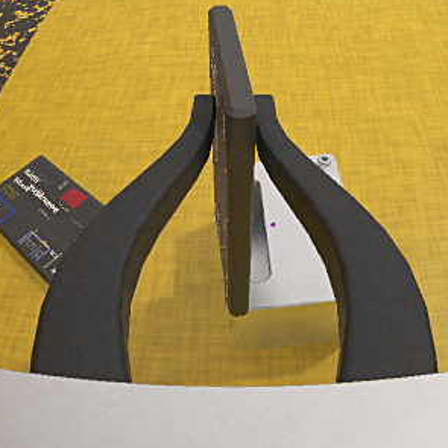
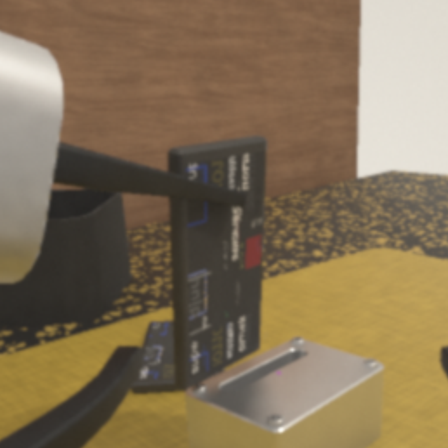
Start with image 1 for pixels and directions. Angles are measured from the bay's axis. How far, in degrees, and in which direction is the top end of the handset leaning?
5° to the right
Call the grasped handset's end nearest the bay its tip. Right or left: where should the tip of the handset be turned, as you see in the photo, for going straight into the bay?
right
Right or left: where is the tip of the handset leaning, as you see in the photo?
left
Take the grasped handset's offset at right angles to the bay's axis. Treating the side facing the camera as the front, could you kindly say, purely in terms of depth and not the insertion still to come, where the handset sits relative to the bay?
In front of it
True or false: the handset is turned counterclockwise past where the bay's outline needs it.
True
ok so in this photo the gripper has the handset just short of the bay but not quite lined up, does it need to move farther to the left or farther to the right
farther to the right
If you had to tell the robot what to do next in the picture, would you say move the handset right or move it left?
I'd say move it right.
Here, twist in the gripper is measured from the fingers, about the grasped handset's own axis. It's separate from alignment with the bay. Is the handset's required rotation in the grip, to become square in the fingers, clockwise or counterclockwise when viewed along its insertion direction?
Clockwise
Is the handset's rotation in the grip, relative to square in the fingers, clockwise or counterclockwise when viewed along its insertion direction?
Counterclockwise
